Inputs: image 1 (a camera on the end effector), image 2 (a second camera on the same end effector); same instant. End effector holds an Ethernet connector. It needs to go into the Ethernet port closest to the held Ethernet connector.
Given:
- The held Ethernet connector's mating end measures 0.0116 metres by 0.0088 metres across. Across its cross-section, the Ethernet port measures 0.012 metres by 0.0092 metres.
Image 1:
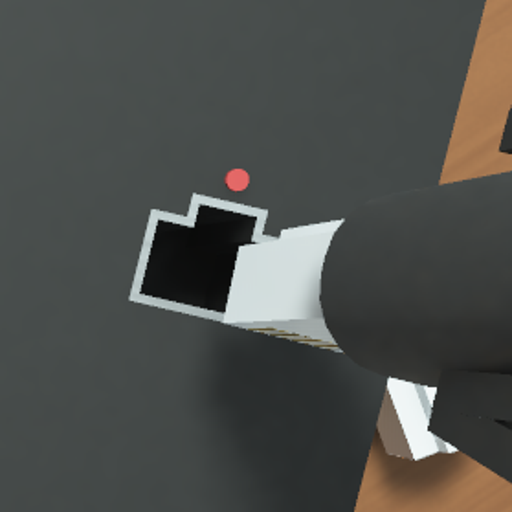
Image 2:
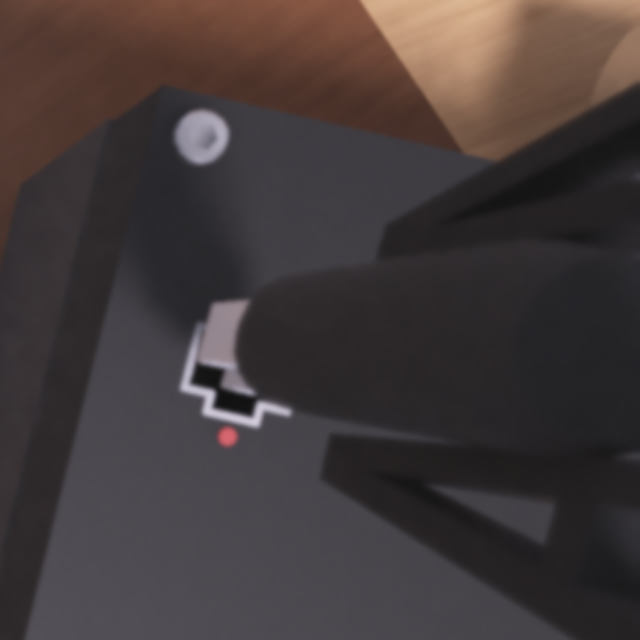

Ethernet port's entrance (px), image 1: (212, 271)
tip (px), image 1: (293, 300)
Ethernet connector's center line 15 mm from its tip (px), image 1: (417, 291)
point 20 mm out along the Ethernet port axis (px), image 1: (324, 265)
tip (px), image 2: (256, 344)
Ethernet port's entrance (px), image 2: (243, 368)
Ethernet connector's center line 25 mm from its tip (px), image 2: (371, 347)
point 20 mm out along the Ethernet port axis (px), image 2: (344, 366)
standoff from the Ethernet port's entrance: 8.9 mm
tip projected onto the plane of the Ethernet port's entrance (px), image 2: (218, 346)
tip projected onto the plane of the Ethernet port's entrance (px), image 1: (246, 300)

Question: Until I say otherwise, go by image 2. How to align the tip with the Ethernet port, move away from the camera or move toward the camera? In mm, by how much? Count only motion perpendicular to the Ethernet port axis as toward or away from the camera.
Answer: away, 2.9 mm

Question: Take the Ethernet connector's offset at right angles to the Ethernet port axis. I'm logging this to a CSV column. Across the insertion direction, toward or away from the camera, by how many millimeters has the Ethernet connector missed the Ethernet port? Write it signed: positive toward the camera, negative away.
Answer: 2.9

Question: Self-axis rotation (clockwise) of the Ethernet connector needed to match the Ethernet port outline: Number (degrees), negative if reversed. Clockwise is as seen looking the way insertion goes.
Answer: 0

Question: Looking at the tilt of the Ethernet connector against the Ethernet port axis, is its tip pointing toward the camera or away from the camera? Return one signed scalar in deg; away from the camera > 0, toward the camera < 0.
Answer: +7

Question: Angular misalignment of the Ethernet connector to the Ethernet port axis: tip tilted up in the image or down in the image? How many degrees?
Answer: up, 2°
